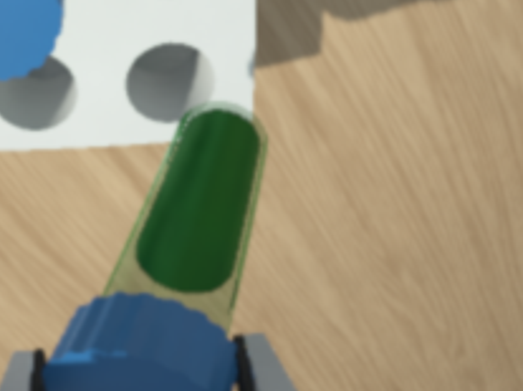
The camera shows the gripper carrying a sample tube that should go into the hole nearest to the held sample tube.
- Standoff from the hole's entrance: 31.1 mm
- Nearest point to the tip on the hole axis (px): (184, 141)
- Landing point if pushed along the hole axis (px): (203, 83)
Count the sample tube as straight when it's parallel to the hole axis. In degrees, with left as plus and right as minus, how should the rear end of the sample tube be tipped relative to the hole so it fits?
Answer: -19°
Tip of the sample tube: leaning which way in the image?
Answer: Right
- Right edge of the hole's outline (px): (214, 70)
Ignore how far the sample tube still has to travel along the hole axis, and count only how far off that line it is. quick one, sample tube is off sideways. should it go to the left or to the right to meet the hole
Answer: to the left
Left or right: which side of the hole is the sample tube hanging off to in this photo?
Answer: right
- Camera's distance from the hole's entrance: 18.2 cm
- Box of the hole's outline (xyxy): [125, 42, 215, 123]
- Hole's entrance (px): (170, 83)
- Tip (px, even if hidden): (222, 139)
